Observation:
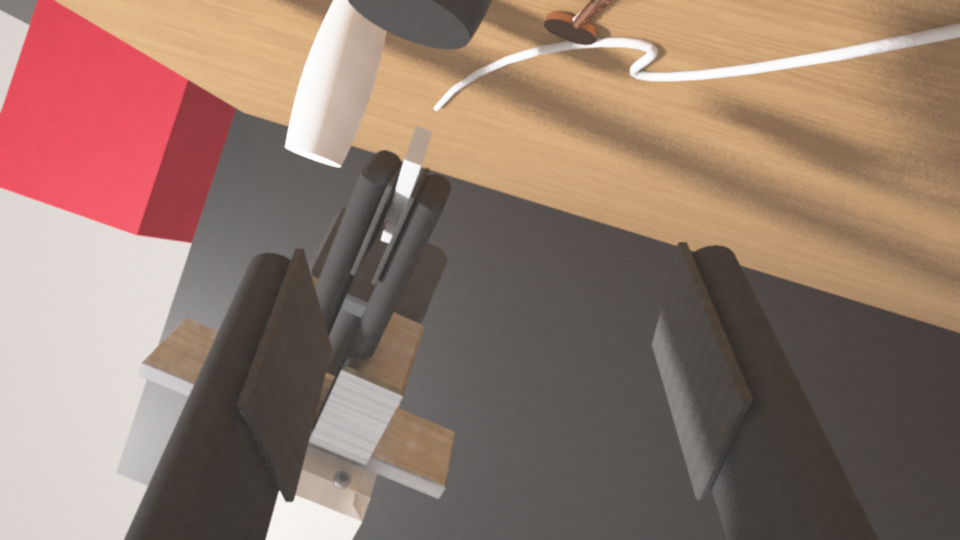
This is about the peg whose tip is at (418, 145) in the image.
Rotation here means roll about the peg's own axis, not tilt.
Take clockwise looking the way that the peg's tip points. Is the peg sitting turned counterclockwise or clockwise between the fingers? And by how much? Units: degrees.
Clockwise, 6.9 deg
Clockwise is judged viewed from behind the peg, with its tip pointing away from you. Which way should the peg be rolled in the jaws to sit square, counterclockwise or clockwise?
Counterclockwise
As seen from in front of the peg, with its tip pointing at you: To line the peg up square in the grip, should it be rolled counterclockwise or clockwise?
Clockwise
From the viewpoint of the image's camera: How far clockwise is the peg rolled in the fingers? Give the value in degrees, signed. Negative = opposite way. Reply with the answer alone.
-6.9
